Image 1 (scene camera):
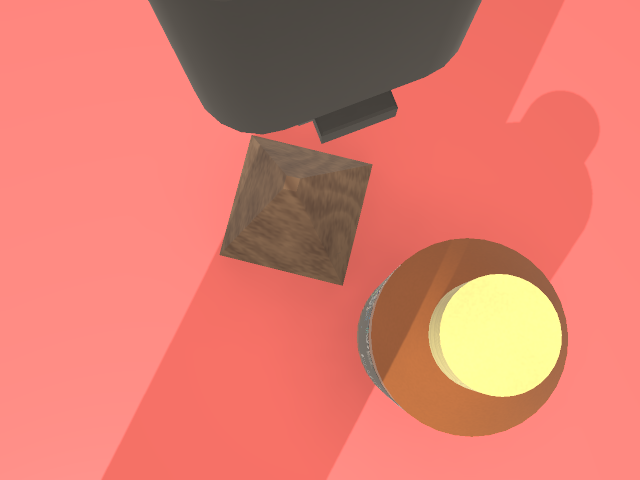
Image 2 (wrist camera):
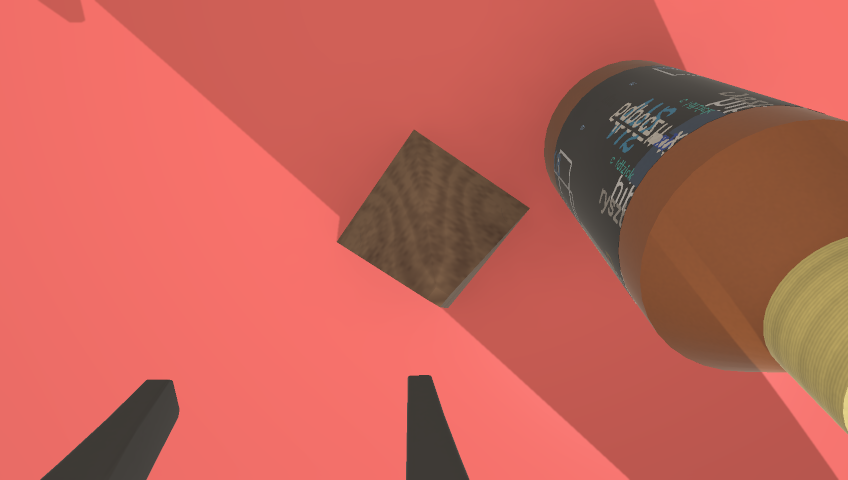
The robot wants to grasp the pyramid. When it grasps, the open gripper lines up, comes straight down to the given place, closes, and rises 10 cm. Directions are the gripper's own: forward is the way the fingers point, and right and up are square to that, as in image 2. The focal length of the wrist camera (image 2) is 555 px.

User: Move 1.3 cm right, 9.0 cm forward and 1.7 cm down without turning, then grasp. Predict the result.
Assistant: A finger hits the pyramid on the way in.

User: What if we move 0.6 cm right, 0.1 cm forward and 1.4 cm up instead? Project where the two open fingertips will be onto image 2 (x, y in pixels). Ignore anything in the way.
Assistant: (198, 328) and (442, 325)

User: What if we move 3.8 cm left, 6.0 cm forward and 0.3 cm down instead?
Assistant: (127, 263) and (278, 261)
